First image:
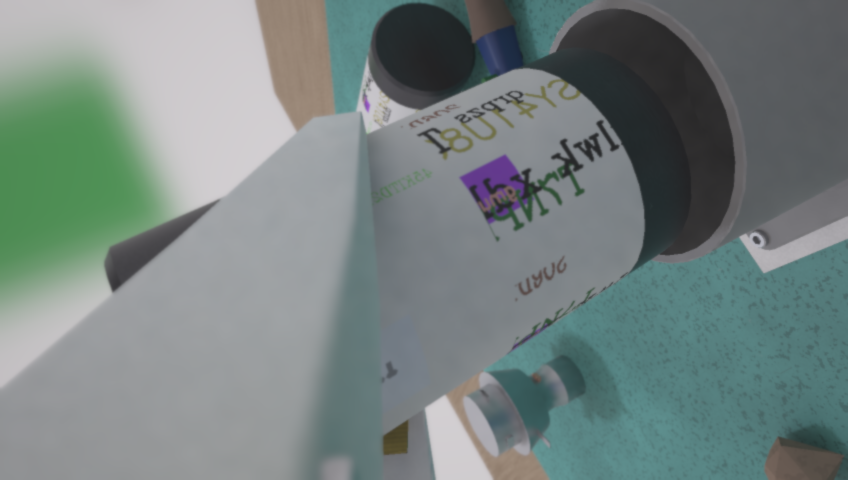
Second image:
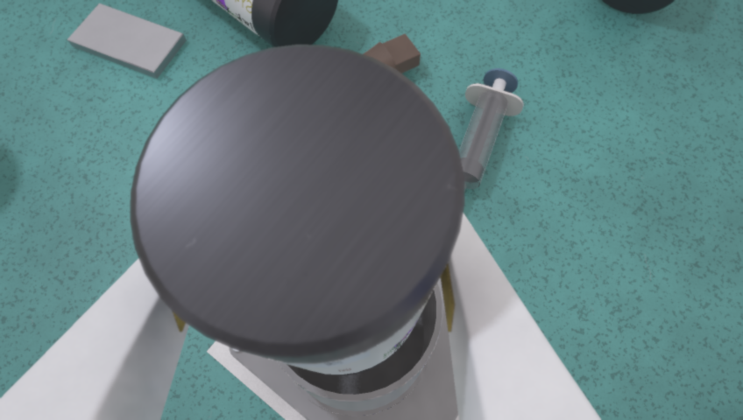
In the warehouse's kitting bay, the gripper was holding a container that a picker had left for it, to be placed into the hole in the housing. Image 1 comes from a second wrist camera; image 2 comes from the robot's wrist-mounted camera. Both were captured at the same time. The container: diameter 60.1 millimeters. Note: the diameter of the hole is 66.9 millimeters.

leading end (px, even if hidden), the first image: (598, 156)
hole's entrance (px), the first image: (625, 139)
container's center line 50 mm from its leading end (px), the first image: (448, 238)
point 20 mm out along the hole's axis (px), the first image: (564, 165)
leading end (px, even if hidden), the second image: (342, 295)
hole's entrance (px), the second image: (352, 305)
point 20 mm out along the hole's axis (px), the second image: (350, 292)
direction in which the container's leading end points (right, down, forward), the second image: [0.02, 0.33, 0.94]
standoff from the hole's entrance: 6.4 mm
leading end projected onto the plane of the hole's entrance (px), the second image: (343, 299)
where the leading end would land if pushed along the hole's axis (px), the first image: (617, 148)
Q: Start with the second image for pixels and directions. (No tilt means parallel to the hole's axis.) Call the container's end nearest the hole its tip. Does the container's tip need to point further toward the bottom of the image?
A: Yes
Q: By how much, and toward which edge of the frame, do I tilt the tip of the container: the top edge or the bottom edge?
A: 5° toward the bottom edge
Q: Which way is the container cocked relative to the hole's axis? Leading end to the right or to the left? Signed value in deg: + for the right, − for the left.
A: 1
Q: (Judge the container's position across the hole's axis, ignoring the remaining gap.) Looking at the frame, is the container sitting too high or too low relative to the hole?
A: Too high
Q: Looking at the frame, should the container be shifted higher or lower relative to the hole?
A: Lower
